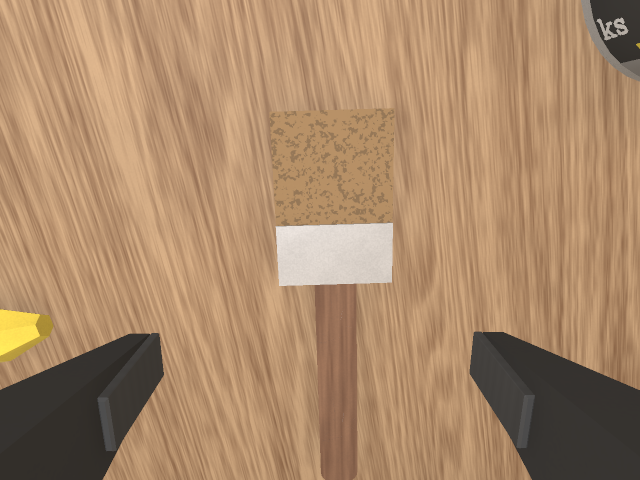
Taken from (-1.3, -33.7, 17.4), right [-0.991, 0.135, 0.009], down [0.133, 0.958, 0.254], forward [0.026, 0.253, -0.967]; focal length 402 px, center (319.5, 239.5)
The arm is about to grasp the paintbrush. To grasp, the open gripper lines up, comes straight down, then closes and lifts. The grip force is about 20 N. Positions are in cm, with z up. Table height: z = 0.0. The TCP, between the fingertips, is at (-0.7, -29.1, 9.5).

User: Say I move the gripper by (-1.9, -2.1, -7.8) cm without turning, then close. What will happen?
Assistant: The fingers miss it, and close on air.
